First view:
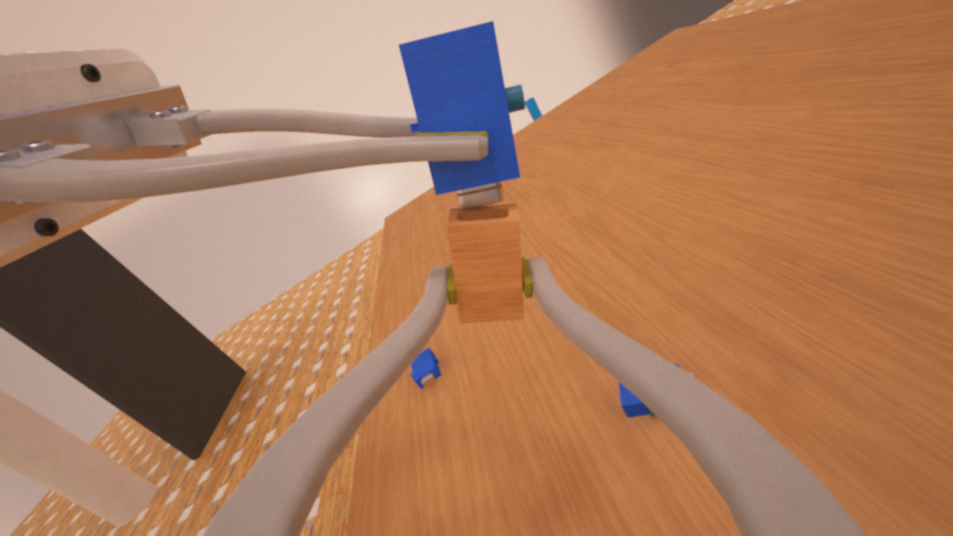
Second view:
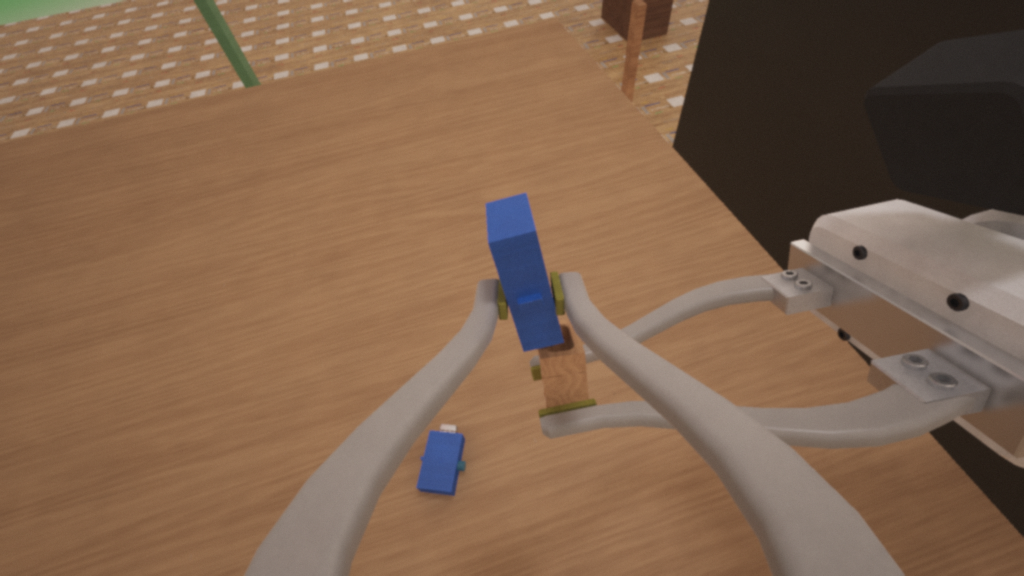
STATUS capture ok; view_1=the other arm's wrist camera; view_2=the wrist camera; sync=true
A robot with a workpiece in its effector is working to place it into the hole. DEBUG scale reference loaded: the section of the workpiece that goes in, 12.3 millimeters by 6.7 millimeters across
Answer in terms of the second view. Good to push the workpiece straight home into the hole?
Not yet. Swing the workpiece's back end 6° right and 7° away from the camera, pivoting on its leading end. Move the workpiece 4.6 mm right. Then slide it straight in.

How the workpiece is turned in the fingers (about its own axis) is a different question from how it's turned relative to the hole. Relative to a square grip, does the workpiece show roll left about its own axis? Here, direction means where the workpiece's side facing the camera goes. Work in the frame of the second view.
no

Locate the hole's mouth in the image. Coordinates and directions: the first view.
(483, 213)

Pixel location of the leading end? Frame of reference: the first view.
(482, 203)

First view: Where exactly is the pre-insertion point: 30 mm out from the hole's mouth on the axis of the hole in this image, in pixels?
(472, 94)

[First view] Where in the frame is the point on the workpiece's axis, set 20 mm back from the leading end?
(467, 129)

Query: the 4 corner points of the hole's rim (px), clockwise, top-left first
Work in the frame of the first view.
(459, 211), (507, 207), (508, 217), (457, 221)

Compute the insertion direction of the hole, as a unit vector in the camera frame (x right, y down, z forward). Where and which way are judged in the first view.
[0.09, 0.88, 0.46]

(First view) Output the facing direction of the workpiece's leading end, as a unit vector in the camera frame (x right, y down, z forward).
[0.21, 0.91, 0.35]

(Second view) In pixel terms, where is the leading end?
(542, 335)

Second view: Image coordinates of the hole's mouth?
(558, 337)

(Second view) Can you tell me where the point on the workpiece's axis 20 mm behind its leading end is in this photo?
(528, 284)

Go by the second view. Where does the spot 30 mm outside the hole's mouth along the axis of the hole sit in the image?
(548, 248)

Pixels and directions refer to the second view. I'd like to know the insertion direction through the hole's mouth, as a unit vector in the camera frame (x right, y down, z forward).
[0.14, 0.87, 0.47]

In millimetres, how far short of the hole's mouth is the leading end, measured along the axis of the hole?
1.4 mm

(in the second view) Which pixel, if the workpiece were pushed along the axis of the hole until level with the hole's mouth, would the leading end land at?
(543, 339)

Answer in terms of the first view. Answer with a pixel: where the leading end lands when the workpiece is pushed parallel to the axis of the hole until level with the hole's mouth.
(483, 208)

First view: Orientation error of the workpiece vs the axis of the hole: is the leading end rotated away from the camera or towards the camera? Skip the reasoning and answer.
towards

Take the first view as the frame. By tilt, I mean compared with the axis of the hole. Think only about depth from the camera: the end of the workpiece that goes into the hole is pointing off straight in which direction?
Toward the camera

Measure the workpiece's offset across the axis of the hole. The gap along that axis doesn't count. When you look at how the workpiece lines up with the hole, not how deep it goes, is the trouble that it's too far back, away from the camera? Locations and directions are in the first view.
Yes

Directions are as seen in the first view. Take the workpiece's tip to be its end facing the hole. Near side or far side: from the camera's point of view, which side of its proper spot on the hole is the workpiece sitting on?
Far side
